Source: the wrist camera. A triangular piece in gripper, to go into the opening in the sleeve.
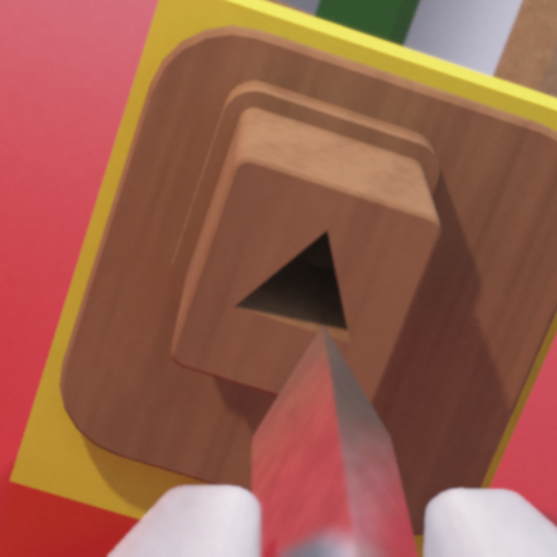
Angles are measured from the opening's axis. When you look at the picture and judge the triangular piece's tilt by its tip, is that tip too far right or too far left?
The tip is too far left.
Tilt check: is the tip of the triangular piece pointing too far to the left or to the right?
left
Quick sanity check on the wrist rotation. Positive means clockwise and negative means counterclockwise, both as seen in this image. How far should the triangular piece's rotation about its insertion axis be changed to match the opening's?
18°
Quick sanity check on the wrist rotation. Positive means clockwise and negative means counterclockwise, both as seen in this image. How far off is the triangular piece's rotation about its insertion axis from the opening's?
-18°
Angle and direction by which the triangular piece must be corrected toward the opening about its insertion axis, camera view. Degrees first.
18° clockwise
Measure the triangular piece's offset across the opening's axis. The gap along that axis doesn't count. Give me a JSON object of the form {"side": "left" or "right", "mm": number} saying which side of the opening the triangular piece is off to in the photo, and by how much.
{"side": "right", "mm": 1.3}
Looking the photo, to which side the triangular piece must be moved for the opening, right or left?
Left
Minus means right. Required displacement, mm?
1.3 mm
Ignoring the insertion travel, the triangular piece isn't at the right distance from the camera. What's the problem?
It's too close to the camera.
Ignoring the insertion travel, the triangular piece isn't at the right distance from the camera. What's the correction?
Move it farther from the camera.
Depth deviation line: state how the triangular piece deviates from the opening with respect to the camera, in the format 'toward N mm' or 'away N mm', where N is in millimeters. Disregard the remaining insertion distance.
toward 3.9 mm
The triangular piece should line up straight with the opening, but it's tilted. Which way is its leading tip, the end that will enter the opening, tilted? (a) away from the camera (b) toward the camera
a
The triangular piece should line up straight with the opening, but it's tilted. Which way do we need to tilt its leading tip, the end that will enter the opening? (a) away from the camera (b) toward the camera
b
